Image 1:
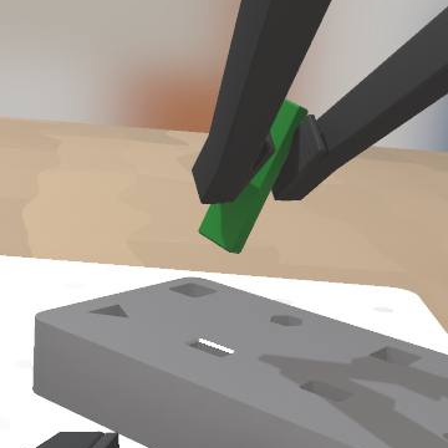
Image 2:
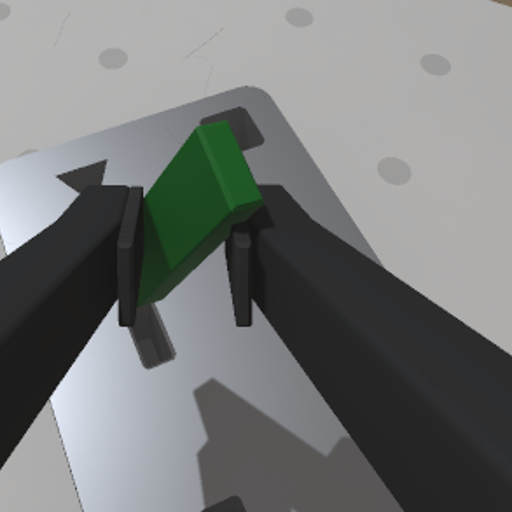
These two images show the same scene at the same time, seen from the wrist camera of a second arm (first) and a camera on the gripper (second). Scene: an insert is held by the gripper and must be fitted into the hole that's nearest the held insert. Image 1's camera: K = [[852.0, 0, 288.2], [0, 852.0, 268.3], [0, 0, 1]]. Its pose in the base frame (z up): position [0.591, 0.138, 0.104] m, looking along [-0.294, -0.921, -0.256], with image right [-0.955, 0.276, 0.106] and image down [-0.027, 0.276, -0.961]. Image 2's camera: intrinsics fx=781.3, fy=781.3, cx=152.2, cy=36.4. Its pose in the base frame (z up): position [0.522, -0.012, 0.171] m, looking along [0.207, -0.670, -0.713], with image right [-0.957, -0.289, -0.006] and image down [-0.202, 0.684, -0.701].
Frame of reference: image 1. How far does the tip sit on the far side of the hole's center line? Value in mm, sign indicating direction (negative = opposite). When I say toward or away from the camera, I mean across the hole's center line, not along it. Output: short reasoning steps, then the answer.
Image 1: tip at (218, 243), hole at (209, 347)
Image 2: tip at (136, 269), hole at (148, 331)
Let g be the gap along the axis, d the offset away from image 1's camera, and s the offset to the right in image 1
s ≈ 0.0 mm
In image 1 it looks 26.9 mm out along the axis: 0.94 g + 0.35 d = 26.9
In image 2 it looks 9.6 mm out along the axis: 0.4 g + 0.78 d - 0.47 s = 9.6
Solving: g = 29.7 mm, d = -2.9 mm
Answer: -2.9
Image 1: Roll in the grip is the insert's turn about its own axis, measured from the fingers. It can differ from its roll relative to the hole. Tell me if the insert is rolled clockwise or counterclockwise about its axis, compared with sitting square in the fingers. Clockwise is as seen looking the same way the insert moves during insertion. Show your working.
Across its tip, its midline runs from (203, 233) to (233, 253)
Square in the fingers, that would run from (209, 235) to (228, 251)
So it's rolled about 22° counterclockwise
Answer: Counterclockwise
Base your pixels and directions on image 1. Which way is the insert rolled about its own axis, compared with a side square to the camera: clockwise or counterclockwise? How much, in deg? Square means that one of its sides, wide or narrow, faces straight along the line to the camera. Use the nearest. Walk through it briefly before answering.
Across its tip, its midline runs from (203, 233) to (233, 253)
Square to the camera, that would run from (199, 234) to (237, 252)
So it's rolled about 33° clockwise
Answer: Clockwise, 33°
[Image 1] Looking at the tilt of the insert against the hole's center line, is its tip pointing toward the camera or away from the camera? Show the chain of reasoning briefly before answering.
If it were straight, the insert would be seen about 76° from end-on
It's seen about 79° from end-on
Its top leans 79 - 76 = 3° away from the camera, so its tip points toward the camera
Answer: Toward
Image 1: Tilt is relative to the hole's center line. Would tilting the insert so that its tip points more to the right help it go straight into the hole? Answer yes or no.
yes
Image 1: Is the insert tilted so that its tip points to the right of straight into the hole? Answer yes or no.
no
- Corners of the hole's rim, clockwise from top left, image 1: (185, 343), (198, 339), (233, 351), (220, 356)
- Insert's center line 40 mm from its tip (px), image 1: (285, 101)
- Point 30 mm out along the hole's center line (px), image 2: (146, 254)
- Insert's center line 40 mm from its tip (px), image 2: (229, 164)
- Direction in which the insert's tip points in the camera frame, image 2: [-0.31, 0.56, 0.77]
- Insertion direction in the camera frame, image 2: [0.01, 0.70, 0.71]
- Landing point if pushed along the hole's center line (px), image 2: (139, 345)
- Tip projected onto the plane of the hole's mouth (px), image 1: (208, 351)
